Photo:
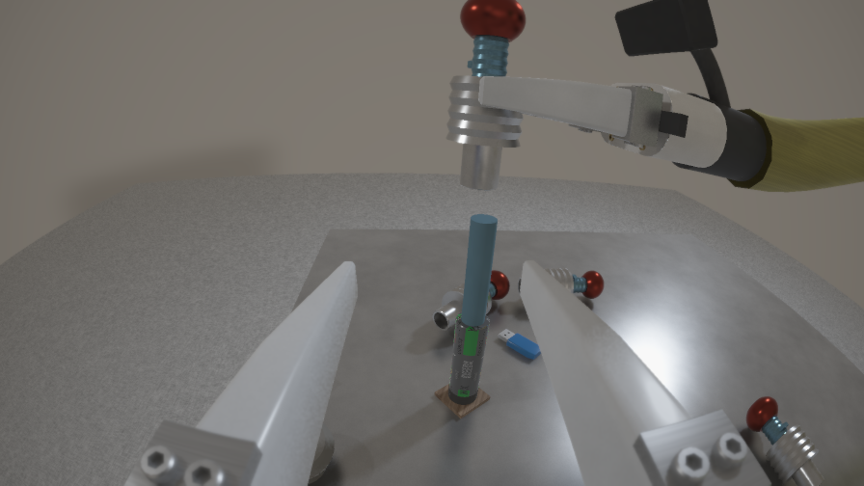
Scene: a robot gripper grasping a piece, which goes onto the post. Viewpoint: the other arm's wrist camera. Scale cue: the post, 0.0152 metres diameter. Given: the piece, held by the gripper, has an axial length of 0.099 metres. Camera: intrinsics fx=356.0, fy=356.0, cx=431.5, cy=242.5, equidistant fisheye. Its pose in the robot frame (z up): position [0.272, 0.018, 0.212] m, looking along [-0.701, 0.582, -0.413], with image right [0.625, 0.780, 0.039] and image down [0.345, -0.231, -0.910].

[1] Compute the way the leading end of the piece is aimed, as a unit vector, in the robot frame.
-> [0.00, -0.03, -1.00]
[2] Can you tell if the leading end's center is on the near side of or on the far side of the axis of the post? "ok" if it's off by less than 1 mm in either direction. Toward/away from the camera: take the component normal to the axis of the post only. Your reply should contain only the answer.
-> near side
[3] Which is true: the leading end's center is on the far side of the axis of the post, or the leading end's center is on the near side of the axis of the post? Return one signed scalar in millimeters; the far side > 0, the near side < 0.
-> -2.7
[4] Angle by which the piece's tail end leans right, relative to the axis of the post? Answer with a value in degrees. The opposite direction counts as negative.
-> 1
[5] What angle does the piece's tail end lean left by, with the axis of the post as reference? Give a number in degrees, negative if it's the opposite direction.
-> -1
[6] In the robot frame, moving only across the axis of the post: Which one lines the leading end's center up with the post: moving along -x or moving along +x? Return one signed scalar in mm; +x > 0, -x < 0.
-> 1.5
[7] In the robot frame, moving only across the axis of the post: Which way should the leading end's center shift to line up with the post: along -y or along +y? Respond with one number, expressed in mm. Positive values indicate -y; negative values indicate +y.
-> -5.1
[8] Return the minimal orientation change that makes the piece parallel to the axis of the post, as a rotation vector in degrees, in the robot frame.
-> [2, 0, 0]
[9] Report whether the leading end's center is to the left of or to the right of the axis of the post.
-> left
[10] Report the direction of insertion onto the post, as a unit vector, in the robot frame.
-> [0.00, 0.00, -1.00]
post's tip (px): (484, 218)
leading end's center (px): (478, 185)
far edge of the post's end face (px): (484, 214)
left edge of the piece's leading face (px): (459, 183)
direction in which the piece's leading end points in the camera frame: [-0.06, 0.92, 0.39]
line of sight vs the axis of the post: 70 deg
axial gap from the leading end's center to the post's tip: 19.5 mm
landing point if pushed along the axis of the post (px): (475, 219)
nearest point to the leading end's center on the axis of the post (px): (487, 184)
